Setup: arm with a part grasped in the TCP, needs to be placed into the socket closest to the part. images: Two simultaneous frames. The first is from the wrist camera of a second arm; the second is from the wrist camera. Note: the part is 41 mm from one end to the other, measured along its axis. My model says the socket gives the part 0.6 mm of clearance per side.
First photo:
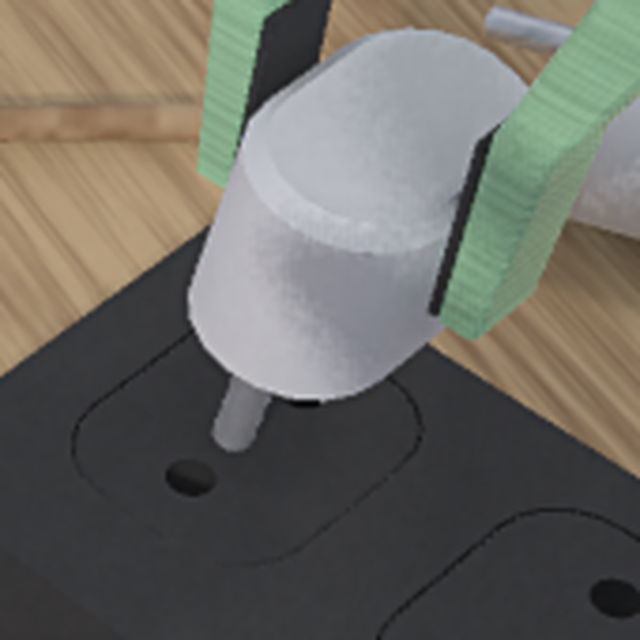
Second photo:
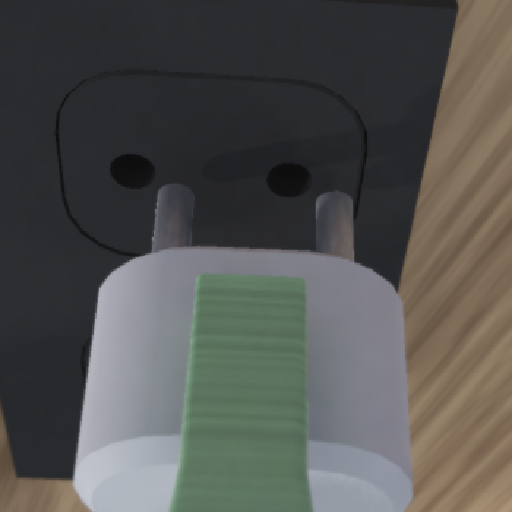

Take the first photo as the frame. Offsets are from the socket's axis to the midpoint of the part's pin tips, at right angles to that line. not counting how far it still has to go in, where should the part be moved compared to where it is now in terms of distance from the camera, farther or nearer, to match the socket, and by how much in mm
nearer, 4.5 mm
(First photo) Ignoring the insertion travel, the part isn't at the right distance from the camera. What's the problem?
It's too far from the camera.
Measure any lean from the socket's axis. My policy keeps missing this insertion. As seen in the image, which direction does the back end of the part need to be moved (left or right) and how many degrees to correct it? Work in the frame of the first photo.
Left, 6.1 degrees
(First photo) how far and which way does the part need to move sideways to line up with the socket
3.2 mm left
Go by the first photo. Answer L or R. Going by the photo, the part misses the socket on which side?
R
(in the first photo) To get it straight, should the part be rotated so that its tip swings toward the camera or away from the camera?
Toward the camera
